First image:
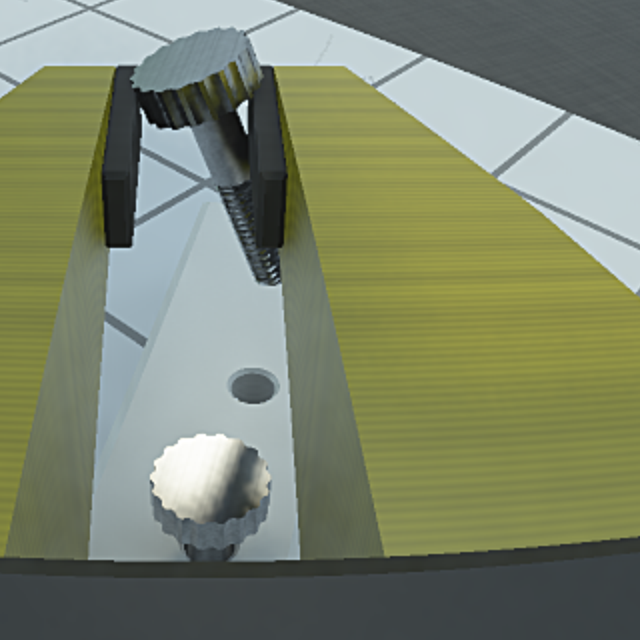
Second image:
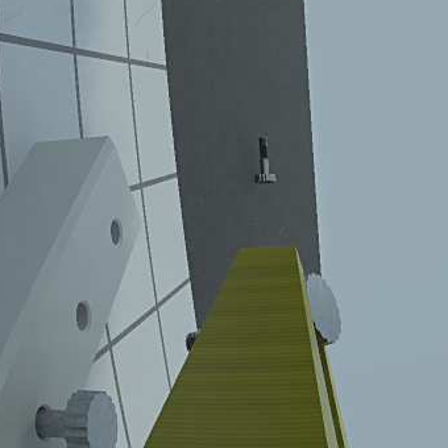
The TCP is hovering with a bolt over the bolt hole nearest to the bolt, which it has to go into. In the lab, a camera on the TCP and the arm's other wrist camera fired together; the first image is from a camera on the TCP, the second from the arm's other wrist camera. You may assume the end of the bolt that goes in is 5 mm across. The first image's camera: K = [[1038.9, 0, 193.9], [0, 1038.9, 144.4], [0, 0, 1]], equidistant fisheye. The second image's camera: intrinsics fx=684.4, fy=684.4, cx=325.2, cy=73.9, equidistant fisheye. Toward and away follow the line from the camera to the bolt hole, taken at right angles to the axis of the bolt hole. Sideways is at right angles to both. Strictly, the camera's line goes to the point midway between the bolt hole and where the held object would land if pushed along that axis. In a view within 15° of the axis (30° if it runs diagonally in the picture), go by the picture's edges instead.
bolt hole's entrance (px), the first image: [253, 385]
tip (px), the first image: [276, 272]
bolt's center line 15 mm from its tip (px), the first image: [229, 157]
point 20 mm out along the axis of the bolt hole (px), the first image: [259, 257]
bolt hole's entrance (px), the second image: [83, 316]
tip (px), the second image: [193, 345]
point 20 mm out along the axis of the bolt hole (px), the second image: [182, 315]
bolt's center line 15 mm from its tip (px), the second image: [264, 325]
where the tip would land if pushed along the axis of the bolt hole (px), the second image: [81, 345]
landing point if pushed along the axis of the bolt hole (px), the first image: [267, 417]
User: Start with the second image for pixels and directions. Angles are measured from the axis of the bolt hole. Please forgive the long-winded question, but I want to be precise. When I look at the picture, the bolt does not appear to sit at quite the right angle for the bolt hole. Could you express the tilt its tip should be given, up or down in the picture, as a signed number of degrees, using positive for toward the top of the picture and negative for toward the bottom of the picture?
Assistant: +12°
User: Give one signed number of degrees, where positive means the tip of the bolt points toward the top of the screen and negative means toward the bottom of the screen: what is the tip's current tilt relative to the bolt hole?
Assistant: -12
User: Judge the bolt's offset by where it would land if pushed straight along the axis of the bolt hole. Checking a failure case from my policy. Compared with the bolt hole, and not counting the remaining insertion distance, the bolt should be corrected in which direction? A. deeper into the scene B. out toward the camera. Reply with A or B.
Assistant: A
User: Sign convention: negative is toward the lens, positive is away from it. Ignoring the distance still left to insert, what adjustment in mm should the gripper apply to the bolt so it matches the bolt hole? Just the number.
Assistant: 1
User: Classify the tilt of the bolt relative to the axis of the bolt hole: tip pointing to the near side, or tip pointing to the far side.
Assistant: far side
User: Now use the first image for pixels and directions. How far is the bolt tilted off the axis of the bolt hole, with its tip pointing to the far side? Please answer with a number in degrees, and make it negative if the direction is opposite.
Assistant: -1
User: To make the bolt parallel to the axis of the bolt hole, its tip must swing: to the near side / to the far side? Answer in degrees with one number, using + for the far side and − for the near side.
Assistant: +1
